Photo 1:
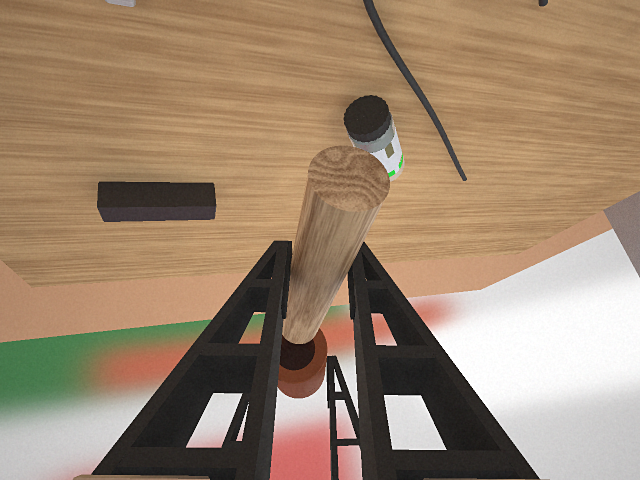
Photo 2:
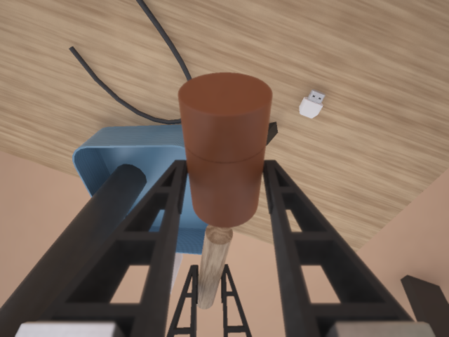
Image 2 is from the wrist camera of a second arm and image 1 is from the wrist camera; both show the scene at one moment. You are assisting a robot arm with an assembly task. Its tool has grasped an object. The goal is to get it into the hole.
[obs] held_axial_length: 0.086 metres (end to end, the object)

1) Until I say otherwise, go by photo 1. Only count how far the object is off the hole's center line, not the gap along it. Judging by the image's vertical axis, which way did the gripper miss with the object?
Up
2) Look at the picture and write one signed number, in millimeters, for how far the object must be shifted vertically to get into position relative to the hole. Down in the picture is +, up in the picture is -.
+2.4 mm
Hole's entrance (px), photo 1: [294, 348]
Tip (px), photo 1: [299, 324]
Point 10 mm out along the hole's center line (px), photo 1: [293, 342]
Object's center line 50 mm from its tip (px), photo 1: [318, 266]
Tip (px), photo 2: [219, 232]
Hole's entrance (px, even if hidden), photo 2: [225, 200]
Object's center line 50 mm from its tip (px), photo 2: [209, 276]
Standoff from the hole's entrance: 27.1 mm
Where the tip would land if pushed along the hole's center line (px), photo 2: [218, 196]
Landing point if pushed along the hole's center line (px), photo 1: [301, 343]
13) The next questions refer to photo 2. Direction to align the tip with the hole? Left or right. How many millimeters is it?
Right, 3.0 mm
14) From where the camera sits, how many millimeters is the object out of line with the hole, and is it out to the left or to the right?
3.0 mm, to the left
